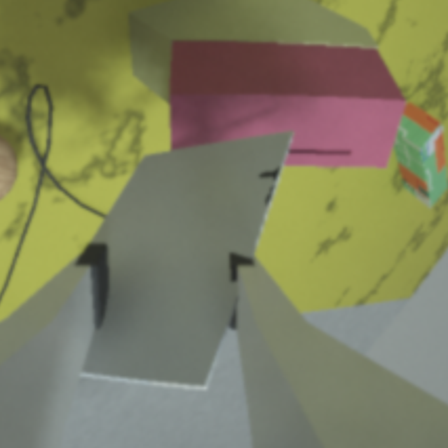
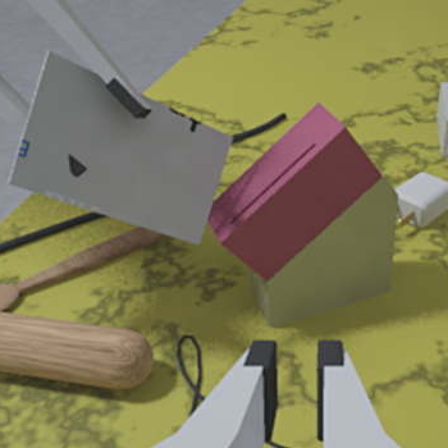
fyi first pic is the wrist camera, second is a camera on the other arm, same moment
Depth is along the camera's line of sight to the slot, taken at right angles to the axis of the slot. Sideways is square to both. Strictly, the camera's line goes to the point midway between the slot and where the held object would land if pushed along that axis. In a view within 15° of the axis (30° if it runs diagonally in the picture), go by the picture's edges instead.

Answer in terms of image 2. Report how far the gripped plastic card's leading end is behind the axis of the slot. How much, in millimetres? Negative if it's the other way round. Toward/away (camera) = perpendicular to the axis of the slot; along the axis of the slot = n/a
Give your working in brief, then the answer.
Image 2: tip at (216, 191), slot at (271, 184)
Image 1: tip at (214, 143), slot at (275, 152)
Let g be the gap along the axis, d the offset away from image 2's camera, and s the offset downward in image 2
s ≈ 20.8 mm
In image 2 it looks 16.3 mm out along the axis: 0.82 g + 0.57 d - 0.02 s = 16.3
In image 1 it looks -6.1 mm out along the axis: 0.64 g - 0.76 d - 0.1 s = -6.1
Solving: g = 10.5 mm, d = 14.2 mm
So: 14.2
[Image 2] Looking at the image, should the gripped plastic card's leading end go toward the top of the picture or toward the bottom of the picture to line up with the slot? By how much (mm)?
20.8 mm up
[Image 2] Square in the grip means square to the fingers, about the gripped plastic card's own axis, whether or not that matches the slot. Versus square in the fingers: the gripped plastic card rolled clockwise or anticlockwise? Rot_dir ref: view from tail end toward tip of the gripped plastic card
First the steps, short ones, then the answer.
Across its tip, its midline runs from (200, 242) to (232, 140)
Square in the fingers, that would run from (191, 234) to (241, 145)
So it's rolled about 25° anticlockwise
So: anticlockwise
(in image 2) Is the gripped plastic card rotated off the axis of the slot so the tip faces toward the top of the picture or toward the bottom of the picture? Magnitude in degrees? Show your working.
Tip at (216, 191)
50 mm back along its center line: (116, 152)
If it were straight, that would be at (138, 121)
The difference has a component of 37.8 px toward the bottom of the picture
At about 2.35 px/mm, that's 37.8 / 2.35 = 16.1 mm
Its tail end leans asin(16.1 / 50) = 19° that way, so its tip points toward the top of the picture
So: 19° up
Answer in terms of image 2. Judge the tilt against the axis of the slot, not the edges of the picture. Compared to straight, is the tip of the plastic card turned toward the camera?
Yes
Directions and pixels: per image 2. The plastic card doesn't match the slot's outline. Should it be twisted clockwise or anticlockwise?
clockwise
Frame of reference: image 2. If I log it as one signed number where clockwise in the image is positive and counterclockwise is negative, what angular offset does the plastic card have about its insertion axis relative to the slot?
-25°
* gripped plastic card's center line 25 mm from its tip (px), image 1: (188, 195)
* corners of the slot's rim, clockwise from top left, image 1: (198, 149), (350, 151), (349, 155), (198, 153)
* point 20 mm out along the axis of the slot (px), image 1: (283, 191)
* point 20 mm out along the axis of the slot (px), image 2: (245, 157)
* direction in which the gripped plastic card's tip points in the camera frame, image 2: [0.74, 0.21, 0.64]
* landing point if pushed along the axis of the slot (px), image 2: (230, 204)
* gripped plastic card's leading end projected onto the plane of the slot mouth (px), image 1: (213, 124)
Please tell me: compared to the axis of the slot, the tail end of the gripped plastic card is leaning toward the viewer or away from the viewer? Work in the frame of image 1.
toward
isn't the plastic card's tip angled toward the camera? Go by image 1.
no
